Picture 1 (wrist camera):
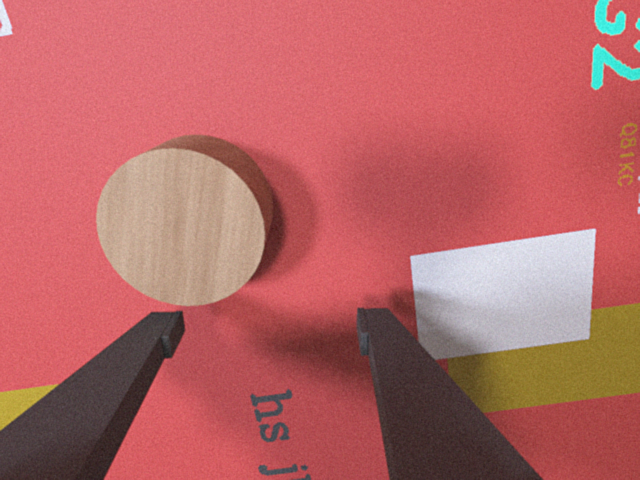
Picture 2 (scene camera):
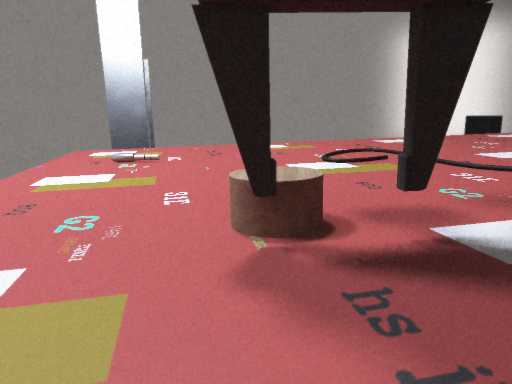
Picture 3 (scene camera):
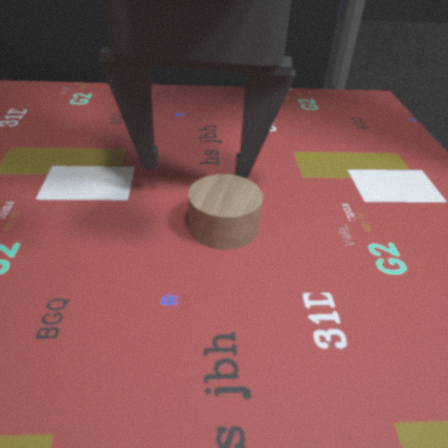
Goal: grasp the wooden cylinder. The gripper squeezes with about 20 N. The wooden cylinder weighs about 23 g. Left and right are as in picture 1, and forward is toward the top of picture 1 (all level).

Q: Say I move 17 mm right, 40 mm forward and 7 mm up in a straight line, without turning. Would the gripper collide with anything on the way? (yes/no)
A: yes
